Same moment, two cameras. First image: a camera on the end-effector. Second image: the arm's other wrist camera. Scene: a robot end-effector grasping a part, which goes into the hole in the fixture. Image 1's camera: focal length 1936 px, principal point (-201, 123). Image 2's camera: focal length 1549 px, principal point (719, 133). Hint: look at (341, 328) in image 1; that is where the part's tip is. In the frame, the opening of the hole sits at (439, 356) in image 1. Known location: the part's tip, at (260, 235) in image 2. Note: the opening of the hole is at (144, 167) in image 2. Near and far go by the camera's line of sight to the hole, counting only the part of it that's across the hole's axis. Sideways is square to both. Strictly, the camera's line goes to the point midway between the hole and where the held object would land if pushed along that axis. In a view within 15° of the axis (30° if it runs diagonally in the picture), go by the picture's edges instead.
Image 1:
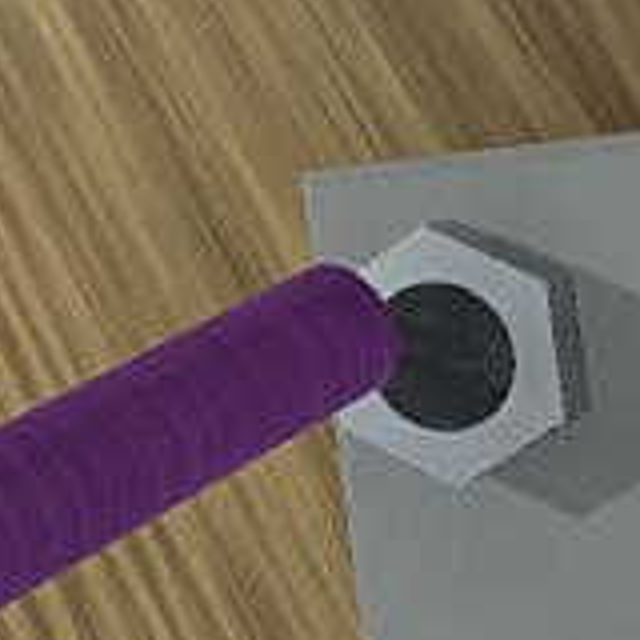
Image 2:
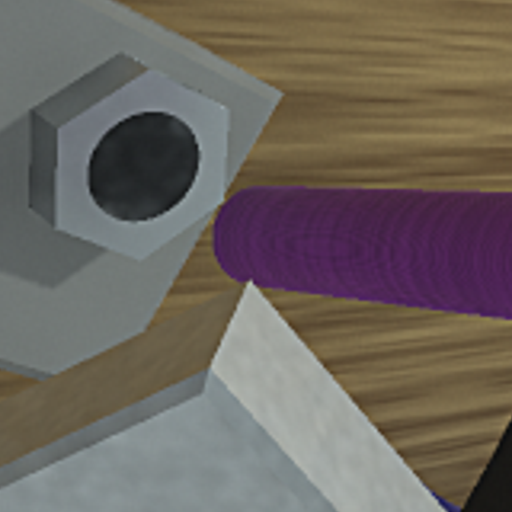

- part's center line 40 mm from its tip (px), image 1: (52, 486)
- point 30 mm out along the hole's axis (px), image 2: (257, 246)
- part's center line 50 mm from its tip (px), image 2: (476, 252)
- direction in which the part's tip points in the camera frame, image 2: [-0.68, 0.01, 0.73]
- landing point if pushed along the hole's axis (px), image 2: (179, 179)
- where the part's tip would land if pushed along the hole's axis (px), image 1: (428, 302)
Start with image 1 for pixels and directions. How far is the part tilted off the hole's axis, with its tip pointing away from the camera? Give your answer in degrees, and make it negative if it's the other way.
-18
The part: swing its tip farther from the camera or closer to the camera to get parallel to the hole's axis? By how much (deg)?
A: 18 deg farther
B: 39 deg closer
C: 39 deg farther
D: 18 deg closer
A
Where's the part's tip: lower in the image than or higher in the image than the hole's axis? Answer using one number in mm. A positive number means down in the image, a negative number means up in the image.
-5.7
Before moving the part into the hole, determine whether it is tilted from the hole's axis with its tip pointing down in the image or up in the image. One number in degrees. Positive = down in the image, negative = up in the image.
-8
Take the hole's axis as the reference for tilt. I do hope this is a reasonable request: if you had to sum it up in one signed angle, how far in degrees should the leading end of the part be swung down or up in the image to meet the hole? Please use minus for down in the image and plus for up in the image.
-8°
